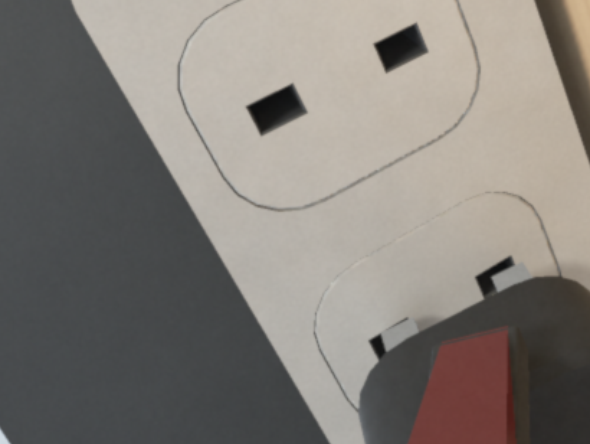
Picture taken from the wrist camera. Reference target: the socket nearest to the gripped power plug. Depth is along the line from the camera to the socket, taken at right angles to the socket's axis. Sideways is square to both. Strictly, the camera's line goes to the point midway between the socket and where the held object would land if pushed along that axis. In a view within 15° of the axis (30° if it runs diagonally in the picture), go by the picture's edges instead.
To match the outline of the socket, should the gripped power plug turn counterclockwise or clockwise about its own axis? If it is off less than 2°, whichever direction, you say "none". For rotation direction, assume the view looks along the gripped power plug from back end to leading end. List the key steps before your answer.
Across its leading end, its midline runs from (384, 339) to (524, 268)
Matched to the socket, that would run from (384, 340) to (524, 268)
So it's rolled about 1° clockwise
So: none
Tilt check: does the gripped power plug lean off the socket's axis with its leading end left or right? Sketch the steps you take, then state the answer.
Leading end at (455, 303)
10 mm back along its center line: (470, 334)
If it were straight, that would be at (477, 333)
The difference has a component of 6.4 px left
At about 5.95 px/mm, that's 6.4 / 5.95 = 1.1 mm
Its back end leans asin(1.1 / 10) = 6° that way, so its leading end points right
So: Right
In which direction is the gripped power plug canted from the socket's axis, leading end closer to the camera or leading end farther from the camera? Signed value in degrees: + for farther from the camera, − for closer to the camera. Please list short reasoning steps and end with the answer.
If it were straight, the gripped power plug would be seen about 38° from end-on
It's seen about 35° from end-on
Its back end leans 38 - 35 = 3° closer to the camera, so its leading end points farther from the camera
So: 3
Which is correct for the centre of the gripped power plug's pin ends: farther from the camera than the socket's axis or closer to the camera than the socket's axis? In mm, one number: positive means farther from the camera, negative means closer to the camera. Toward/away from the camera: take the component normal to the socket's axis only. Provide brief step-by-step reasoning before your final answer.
Leading end at (455, 303), socket at (446, 308)
Gap along the axis ≈ 1.8 mm
Pushed straight in, it lands at (452, 298)
Its miss has a component of 4.1 px closer to the camera
Scale that way ≈ 4.34 px/mm
Offset = 4.1 / 4.34 = 0.9 mm
So: -0.9
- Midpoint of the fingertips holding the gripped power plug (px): (512, 421)
